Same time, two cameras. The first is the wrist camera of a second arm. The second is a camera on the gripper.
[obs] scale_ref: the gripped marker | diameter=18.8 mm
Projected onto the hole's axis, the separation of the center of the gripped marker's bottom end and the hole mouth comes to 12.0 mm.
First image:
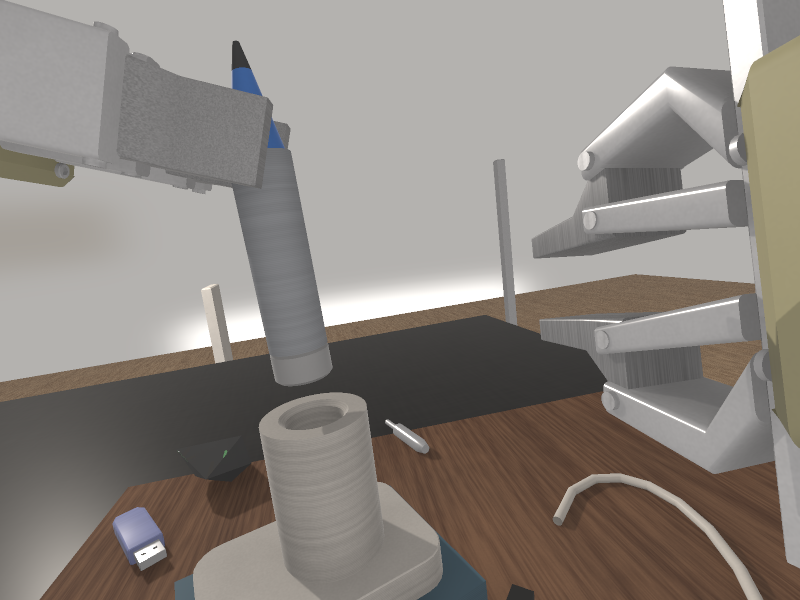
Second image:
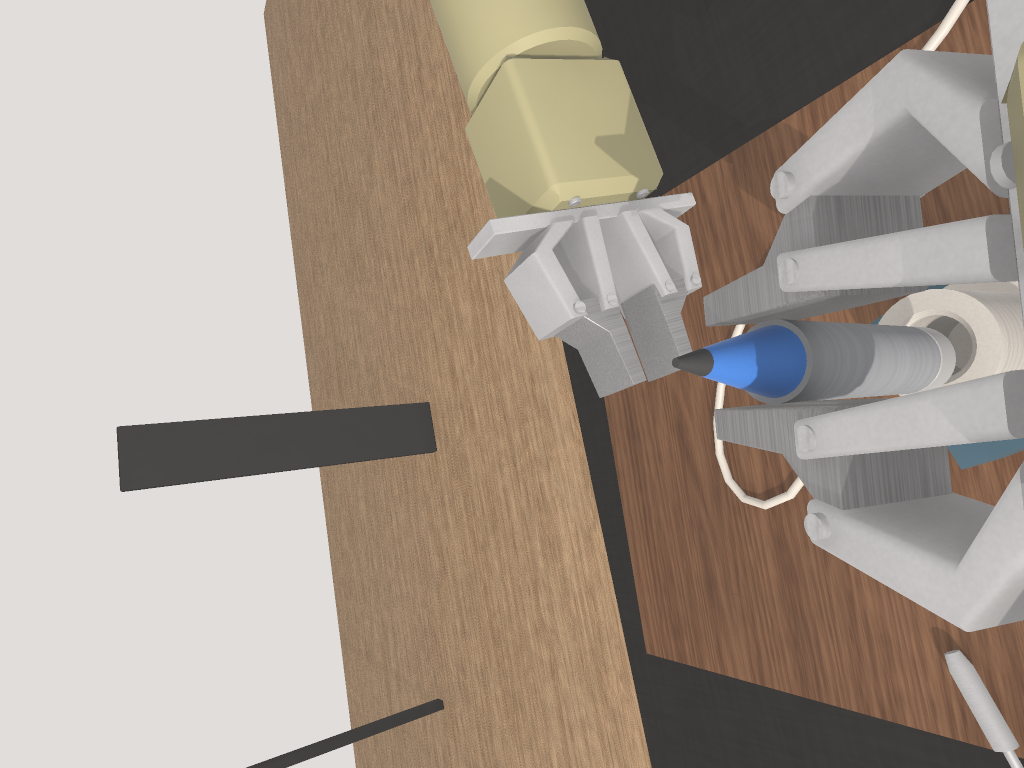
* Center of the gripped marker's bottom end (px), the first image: (304, 375)
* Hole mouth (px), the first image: (313, 413)
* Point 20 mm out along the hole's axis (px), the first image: (304, 354)
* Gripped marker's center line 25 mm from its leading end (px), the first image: (289, 302)
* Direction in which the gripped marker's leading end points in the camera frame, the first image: [0.15, 0.97, 0.19]
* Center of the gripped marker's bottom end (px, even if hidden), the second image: (919, 360)
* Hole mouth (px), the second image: (932, 347)
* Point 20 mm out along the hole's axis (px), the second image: (897, 349)
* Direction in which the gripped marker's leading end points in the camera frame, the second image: [0.83, -0.03, 0.55]
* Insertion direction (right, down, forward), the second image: [0.85, -0.06, 0.52]
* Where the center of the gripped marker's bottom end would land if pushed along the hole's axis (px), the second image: (939, 358)
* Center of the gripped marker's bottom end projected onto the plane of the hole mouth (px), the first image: (310, 409)
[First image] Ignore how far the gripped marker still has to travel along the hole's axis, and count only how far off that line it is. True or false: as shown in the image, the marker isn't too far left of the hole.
False
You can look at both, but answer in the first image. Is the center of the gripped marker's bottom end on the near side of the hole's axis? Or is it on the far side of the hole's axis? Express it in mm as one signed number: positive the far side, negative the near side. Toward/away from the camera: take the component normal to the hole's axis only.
4
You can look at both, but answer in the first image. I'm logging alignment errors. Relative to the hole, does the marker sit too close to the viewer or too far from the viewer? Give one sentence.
It sits too far from the viewer.
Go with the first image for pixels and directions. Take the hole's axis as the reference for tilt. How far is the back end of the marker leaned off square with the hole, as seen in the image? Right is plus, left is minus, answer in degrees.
-2°
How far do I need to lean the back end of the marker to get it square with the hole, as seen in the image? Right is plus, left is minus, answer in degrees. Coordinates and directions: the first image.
2°
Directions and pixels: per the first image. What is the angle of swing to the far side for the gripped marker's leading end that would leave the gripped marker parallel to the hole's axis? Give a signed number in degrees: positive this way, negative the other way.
-1
